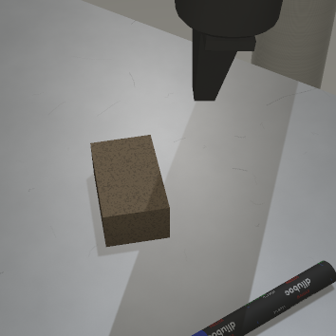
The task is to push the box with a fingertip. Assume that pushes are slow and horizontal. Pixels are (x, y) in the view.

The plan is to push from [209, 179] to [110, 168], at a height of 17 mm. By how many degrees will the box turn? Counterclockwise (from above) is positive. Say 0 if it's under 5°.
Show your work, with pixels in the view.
In the view, it goes mostly left.
The center of mass is at [129, 189].
The push's line passes above the center of mass.
Pushing left, above the center of mass, turns it counterclockwise.
Answer: 36
